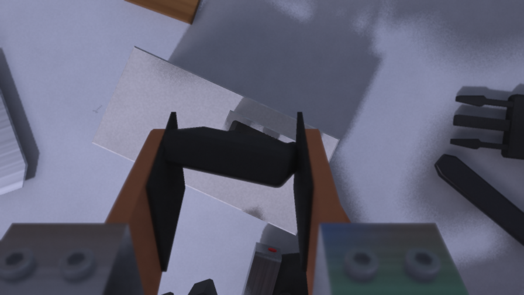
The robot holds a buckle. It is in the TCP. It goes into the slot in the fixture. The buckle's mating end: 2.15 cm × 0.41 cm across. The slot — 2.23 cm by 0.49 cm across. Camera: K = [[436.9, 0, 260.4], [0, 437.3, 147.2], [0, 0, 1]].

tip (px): (264, 143)
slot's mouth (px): (265, 142)
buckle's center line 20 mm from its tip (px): (248, 149)
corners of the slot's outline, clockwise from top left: (233, 119), (303, 150), (296, 166), (226, 134)
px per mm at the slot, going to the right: 3.4
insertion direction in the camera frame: [0.01, -0.02, 1.00]

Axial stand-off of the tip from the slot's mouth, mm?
Unclear from nearly end-on: probably 0 to 5 mm. A look from the side would settle it.
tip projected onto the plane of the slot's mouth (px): (264, 143)

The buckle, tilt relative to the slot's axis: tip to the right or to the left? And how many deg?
11° right

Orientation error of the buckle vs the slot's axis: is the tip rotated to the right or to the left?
right

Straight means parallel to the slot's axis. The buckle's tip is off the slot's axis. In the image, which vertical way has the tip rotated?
Up

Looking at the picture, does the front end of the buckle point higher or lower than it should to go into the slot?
higher

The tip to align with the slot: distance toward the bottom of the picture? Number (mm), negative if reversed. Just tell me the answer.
0

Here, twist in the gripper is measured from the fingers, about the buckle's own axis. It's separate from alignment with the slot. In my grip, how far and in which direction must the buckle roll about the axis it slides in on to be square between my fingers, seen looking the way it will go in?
10° counterclockwise

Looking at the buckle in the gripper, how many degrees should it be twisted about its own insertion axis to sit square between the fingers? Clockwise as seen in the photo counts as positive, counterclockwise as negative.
-10°

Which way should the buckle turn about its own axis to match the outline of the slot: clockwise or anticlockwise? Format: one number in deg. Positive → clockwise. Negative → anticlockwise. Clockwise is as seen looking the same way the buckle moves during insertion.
14

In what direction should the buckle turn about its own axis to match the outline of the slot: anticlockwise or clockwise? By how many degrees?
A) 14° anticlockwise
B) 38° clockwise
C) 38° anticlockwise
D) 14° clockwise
D
